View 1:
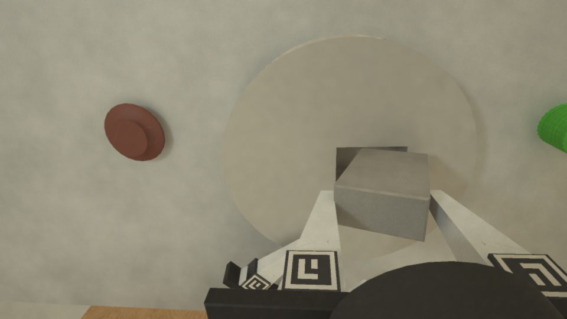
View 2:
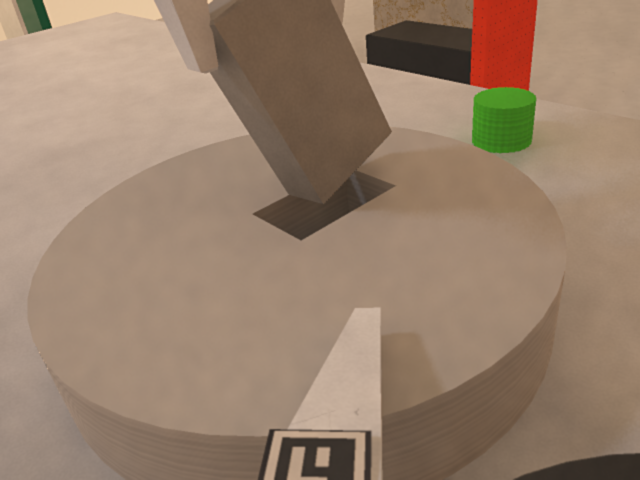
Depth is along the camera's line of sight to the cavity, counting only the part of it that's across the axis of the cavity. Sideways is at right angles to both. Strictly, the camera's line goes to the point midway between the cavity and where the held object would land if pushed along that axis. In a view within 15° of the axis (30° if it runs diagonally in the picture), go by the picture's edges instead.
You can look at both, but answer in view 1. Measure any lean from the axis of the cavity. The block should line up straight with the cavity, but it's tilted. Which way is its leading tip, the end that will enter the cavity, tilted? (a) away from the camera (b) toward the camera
a
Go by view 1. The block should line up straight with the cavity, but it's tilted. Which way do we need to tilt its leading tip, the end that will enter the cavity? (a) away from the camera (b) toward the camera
b
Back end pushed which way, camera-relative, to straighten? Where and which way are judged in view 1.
Away from the camera.
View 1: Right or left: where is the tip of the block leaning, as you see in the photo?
right
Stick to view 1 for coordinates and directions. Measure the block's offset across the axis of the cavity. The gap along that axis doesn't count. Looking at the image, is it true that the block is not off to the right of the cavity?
No
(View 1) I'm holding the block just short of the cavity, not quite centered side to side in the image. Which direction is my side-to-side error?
Rightward.
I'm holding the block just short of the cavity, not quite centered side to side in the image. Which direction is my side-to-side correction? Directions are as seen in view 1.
Leftward.
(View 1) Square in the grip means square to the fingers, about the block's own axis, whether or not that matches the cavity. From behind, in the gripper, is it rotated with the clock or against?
with
